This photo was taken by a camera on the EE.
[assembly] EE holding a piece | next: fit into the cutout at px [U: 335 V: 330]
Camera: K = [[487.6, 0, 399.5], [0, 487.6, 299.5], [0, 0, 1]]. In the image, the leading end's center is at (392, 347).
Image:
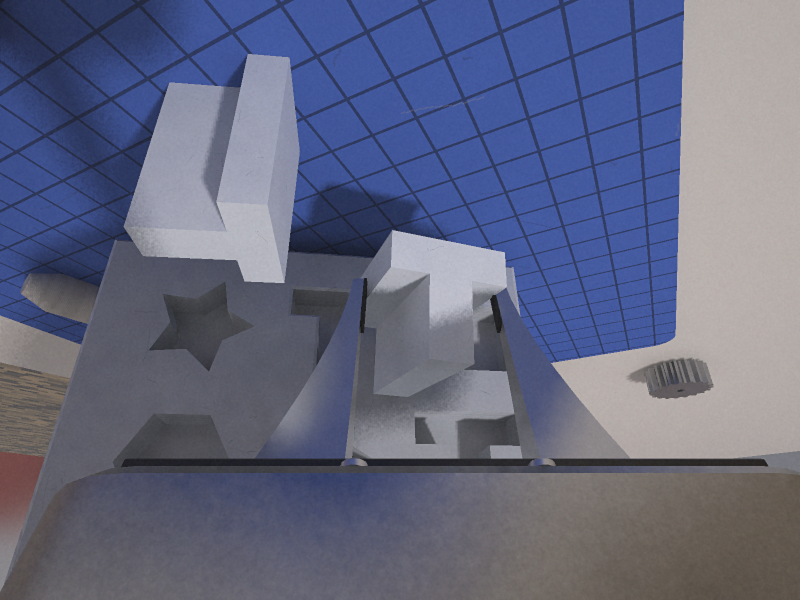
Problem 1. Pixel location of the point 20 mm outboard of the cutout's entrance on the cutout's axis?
(336, 306)
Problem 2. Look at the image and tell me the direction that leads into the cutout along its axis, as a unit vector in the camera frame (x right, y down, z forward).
[-0.14, 0.47, 0.87]
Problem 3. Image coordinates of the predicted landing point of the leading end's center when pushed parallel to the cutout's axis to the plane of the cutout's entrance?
(389, 357)
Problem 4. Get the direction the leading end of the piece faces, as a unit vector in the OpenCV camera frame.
[-0.33, 0.34, 0.88]
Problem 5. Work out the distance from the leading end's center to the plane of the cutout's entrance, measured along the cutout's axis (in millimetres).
10.2 mm
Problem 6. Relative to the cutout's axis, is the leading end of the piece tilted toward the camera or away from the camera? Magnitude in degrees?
Away, 5.1°
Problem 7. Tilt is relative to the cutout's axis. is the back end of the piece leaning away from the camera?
no
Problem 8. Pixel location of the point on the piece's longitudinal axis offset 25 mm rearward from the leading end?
(417, 326)
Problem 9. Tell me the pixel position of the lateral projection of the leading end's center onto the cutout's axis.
(336, 318)
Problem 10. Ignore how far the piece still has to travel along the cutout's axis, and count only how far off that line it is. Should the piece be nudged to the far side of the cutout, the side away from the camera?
Yes
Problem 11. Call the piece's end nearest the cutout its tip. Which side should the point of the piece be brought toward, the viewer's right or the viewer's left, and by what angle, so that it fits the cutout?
The viewer's right, 11.8°
